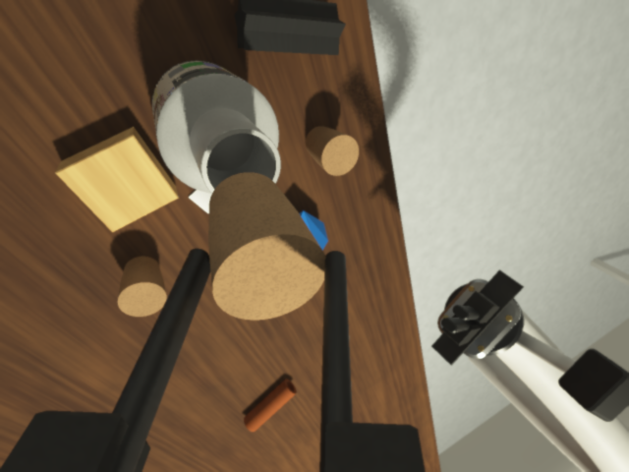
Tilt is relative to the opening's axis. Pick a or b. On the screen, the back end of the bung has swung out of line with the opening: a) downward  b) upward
a
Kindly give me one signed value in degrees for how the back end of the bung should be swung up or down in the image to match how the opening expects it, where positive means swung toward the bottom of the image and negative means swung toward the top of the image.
-6°
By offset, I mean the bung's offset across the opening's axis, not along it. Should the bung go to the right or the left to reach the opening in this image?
The right
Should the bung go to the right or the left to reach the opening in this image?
The right
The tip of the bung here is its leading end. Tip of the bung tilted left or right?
Right
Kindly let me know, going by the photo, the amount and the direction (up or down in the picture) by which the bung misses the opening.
Down, 0.8 mm
